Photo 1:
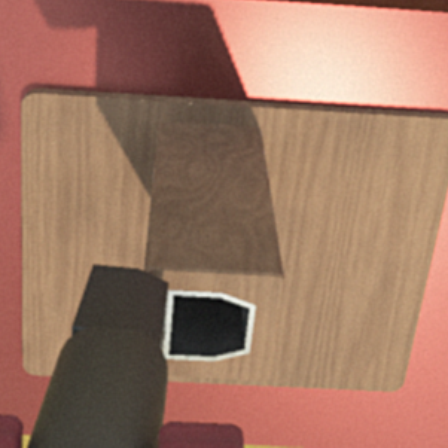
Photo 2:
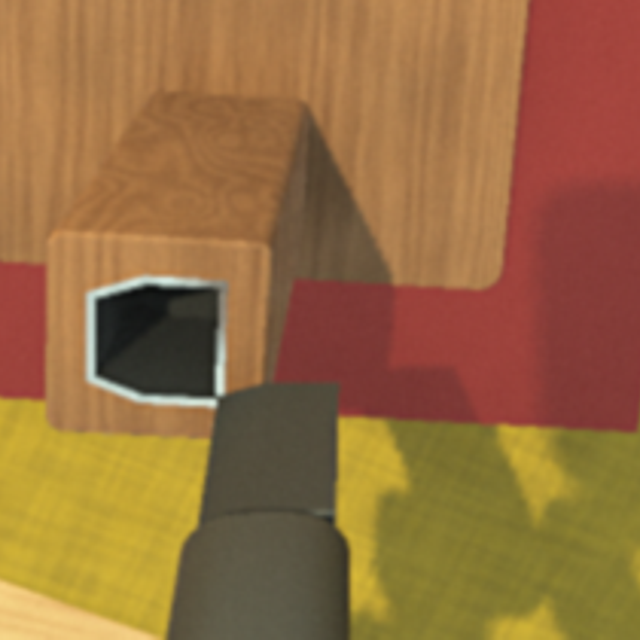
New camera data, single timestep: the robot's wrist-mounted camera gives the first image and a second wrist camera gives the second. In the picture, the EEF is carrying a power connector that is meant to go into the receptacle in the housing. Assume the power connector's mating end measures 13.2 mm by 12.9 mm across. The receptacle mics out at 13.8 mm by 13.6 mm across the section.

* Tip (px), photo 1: x=129, y=303
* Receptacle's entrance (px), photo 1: x=209, y=327
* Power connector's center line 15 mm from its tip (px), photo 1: x=112, y=376
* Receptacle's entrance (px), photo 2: x=156, y=340
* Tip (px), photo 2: x=277, y=424
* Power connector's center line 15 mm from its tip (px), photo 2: x=265, y=564
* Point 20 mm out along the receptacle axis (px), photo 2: x=98, y=481
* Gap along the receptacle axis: 0.27 cm
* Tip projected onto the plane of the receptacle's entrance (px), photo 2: x=280, y=407
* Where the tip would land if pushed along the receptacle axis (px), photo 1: x=130, y=289
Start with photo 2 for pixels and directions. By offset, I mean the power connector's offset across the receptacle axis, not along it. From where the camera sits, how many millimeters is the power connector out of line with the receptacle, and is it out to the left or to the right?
15.3 mm, to the right
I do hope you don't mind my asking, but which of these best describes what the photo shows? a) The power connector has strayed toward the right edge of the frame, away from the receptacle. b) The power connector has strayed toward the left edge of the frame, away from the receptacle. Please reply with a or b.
a
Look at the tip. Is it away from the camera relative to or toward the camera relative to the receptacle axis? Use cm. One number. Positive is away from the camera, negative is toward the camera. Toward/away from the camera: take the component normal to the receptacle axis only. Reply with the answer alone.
0.42
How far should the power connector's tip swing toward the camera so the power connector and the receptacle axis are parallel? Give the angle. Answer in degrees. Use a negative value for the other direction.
-11
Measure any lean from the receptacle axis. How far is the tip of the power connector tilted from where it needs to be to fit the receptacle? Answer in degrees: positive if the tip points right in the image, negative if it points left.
-6°
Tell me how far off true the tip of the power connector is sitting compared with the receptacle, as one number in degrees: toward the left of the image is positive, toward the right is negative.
6°
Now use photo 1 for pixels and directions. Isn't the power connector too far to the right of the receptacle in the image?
No
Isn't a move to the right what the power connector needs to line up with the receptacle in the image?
Yes
